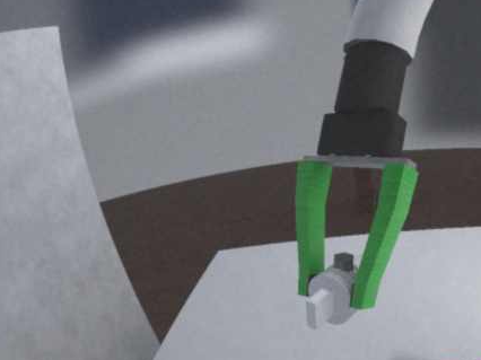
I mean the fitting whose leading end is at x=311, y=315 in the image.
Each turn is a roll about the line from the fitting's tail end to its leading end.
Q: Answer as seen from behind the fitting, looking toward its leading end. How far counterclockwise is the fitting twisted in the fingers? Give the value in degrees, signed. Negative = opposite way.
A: 7
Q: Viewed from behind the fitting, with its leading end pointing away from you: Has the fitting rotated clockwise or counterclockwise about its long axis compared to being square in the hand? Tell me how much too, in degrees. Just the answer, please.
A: counterclockwise, 7°
